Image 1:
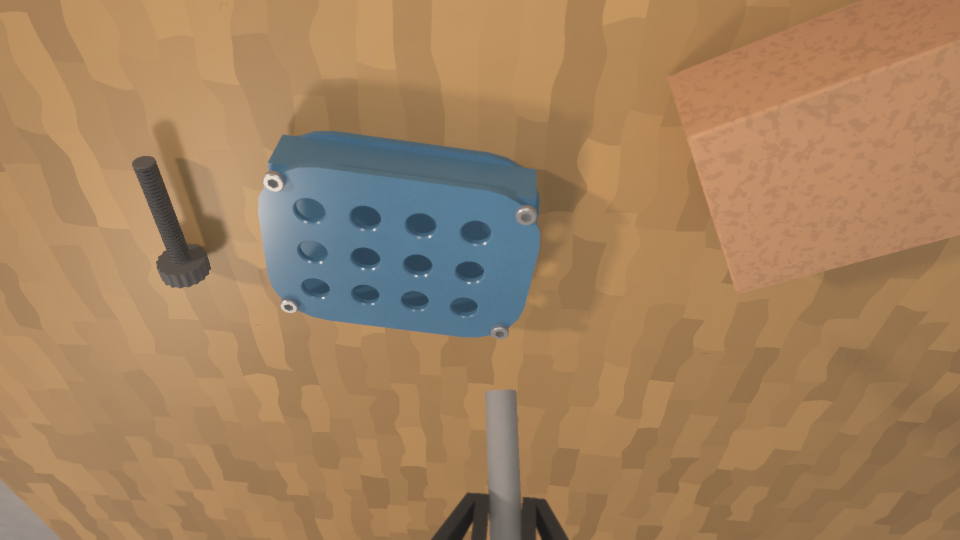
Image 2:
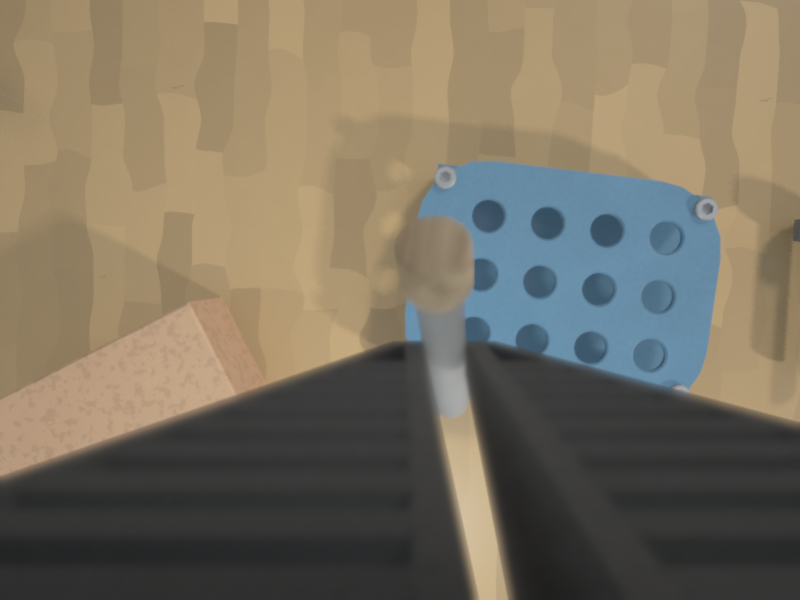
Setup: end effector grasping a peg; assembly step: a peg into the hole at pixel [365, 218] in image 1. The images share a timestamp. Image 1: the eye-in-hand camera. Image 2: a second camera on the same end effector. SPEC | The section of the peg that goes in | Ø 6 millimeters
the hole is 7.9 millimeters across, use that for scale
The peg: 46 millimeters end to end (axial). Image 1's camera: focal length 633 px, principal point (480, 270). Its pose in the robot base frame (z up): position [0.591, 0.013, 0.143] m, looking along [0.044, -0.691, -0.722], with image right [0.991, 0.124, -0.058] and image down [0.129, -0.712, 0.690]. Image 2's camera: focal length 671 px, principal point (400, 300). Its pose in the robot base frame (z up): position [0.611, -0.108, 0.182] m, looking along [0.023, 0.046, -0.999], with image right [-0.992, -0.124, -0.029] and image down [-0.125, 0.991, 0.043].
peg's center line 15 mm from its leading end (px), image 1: (503, 472)
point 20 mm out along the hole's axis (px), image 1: (349, 272)
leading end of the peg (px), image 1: (500, 390)
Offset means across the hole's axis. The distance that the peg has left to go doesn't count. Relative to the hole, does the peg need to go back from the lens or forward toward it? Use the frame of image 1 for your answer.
Back from the lens, 9.4 mm.
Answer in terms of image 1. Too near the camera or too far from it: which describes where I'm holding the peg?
Too near the camera.
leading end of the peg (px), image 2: (450, 400)
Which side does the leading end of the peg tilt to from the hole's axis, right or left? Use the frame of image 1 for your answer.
left
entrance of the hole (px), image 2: (590, 347)
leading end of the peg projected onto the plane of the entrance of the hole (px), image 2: (440, 358)
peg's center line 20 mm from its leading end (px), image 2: (444, 348)
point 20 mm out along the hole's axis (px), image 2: (614, 358)
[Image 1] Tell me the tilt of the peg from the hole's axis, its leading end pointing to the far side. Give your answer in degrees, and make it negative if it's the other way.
-31
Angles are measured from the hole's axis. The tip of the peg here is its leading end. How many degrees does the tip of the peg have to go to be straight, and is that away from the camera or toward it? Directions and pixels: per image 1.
31°, away from the camera
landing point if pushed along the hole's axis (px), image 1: (507, 215)
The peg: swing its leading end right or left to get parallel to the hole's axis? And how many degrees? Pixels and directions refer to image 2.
5 deg left
